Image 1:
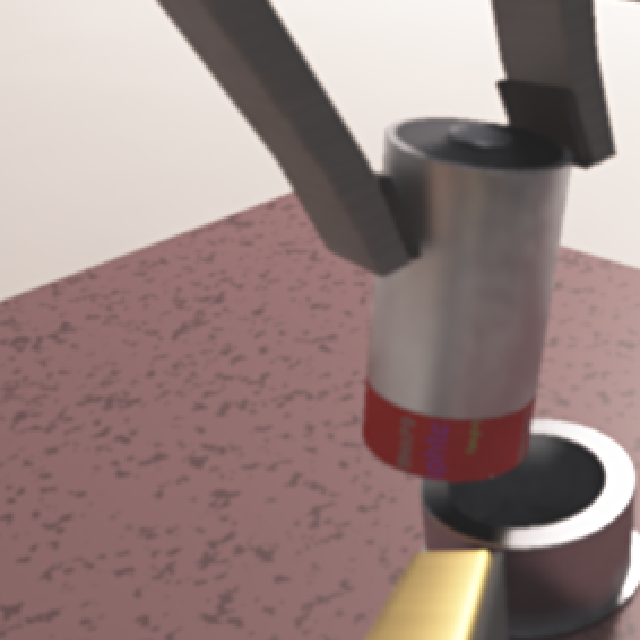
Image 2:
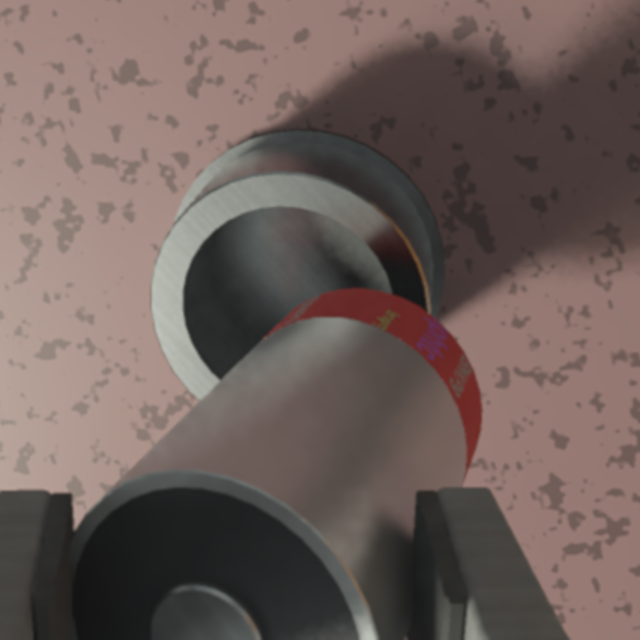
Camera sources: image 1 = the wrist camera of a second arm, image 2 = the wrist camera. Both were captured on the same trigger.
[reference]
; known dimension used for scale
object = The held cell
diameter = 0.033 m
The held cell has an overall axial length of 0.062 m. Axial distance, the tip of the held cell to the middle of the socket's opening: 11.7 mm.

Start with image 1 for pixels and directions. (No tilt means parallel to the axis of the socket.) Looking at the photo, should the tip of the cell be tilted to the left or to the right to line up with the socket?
To the right.
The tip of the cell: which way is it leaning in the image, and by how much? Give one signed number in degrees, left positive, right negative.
10°
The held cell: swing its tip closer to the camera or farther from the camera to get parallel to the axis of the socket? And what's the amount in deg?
3° farther
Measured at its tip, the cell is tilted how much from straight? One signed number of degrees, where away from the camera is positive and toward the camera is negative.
-3°
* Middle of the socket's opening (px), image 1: (528, 477)
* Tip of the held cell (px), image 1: (446, 437)
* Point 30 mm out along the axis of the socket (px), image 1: (522, 352)
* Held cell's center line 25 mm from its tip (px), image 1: (459, 325)
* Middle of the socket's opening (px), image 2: (286, 309)
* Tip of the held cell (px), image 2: (367, 397)
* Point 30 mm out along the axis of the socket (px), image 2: (252, 392)
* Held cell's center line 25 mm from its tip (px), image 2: (318, 472)
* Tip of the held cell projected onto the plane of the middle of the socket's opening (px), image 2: (372, 365)
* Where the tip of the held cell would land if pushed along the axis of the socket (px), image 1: (450, 484)
